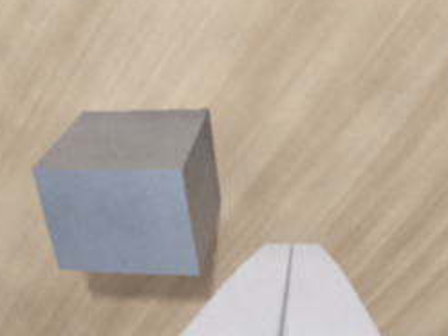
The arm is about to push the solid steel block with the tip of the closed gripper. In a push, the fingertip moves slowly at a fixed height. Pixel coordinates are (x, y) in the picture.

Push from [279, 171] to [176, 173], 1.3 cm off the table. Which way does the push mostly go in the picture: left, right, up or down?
left

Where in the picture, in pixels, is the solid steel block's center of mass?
[134, 187]

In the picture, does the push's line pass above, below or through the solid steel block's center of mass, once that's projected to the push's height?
Through it

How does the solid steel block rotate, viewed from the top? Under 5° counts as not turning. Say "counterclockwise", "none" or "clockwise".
none
